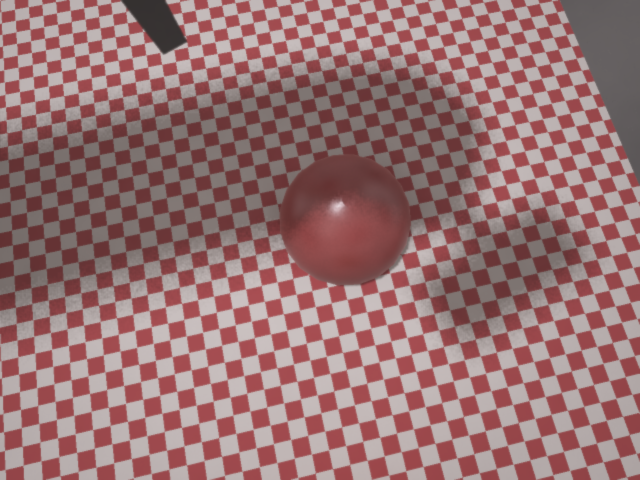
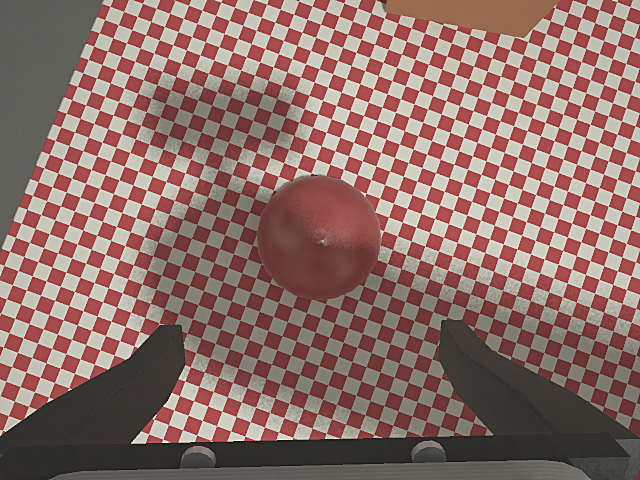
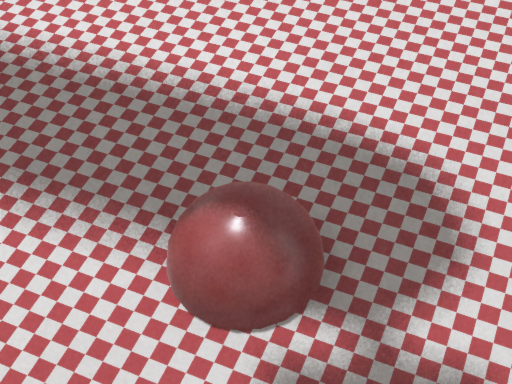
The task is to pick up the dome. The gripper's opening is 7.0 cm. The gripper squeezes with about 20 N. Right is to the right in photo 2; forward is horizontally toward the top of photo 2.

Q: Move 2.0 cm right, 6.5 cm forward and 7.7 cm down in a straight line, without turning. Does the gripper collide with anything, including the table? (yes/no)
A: no
